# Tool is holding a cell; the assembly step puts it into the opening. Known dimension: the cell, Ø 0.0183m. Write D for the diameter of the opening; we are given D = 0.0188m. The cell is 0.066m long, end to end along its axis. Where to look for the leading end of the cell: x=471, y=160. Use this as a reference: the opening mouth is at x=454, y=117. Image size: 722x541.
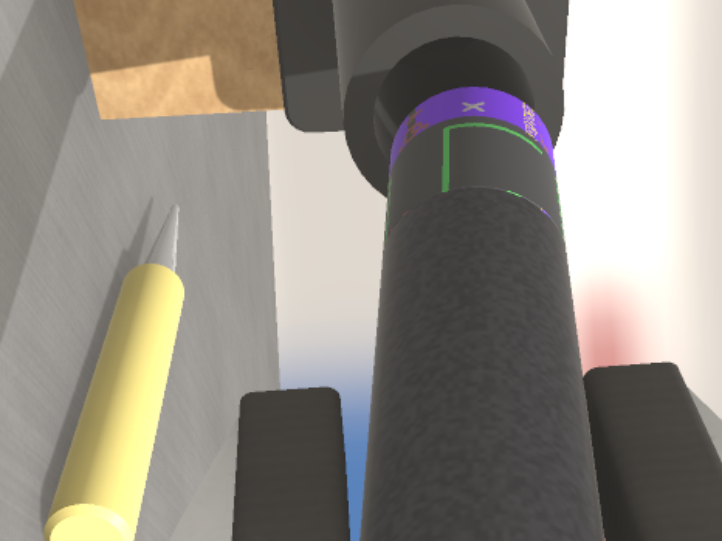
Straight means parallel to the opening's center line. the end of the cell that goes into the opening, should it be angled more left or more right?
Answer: left

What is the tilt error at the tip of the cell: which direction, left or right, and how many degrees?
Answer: Right, 8°

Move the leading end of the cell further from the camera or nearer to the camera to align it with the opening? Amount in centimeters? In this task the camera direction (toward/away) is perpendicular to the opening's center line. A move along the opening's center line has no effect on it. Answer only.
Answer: nearer, 0.25 cm

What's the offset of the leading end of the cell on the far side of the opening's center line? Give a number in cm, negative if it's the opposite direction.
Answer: 0.25

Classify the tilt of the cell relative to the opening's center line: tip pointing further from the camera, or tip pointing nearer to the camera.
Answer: nearer

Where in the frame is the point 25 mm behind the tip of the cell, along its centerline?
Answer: x=475, y=299

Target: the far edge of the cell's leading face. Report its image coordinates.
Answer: x=490, y=226

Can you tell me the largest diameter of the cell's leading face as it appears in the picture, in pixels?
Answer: 162 px

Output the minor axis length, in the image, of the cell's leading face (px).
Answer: 143 px

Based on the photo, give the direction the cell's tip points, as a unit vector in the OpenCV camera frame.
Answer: [0.02, -0.70, 0.71]

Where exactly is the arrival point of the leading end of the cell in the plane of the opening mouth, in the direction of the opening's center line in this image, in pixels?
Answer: x=464, y=135
